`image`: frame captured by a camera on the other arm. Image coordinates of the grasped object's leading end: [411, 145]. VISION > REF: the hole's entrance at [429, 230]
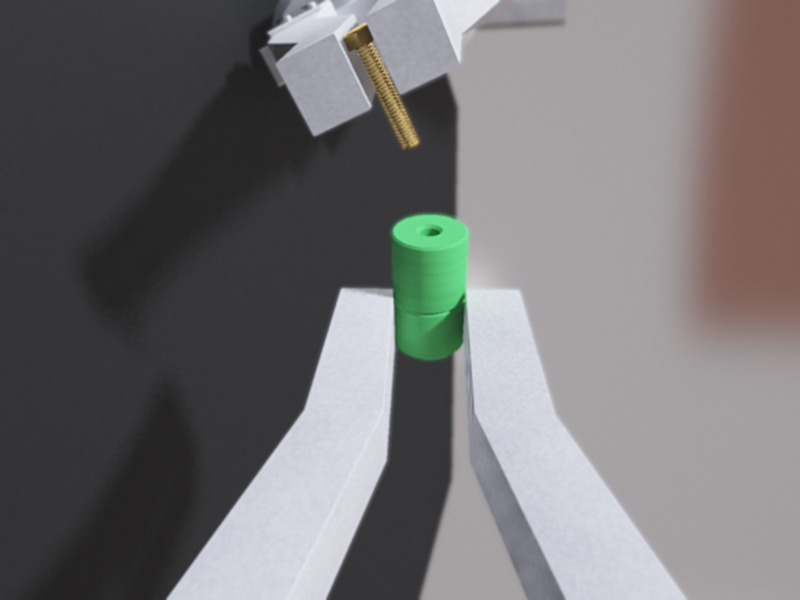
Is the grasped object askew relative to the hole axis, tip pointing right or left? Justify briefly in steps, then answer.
Tip at [411, 145]
10 mm back along its center line: [383, 86]
If it were straight, that would be at [410, 81]
The difference has a component of 26.9 px left
At about 6.54 px/mm, that's 26.9 / 6.54 = 4.1 mm
Its back end leans asin(4.1 / 10) = 24° that way, so its tip points right
Answer: Right
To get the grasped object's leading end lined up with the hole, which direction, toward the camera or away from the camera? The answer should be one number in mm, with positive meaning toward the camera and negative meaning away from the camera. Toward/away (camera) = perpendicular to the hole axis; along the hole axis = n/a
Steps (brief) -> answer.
Tip at [411, 145], hole at [429, 230]
Gap along the axis ≈ 15.3 mm
Pushed straight in, it lands at [412, 230]
Its miss has a component of 0.3 px toward the camera
Scale that way ≈ 2.61 px/mm
Offset = 0.3 / 2.61 = 0.1 mm
Answer: -0.1
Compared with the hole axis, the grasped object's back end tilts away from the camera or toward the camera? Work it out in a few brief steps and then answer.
If it were straight, the grasped object would be seen about 71° from end-on
It's seen about 76° from end-on
Its back end leans 76 - 71 = 5° away from the camera, so its tip points toward the camera
Answer: Away
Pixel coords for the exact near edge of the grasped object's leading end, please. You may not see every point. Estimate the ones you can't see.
[410, 147]
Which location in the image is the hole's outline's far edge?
[429, 225]
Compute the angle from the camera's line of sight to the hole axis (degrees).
63 degrees
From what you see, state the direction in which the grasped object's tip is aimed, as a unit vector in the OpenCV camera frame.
[0.43, 0.80, 0.43]
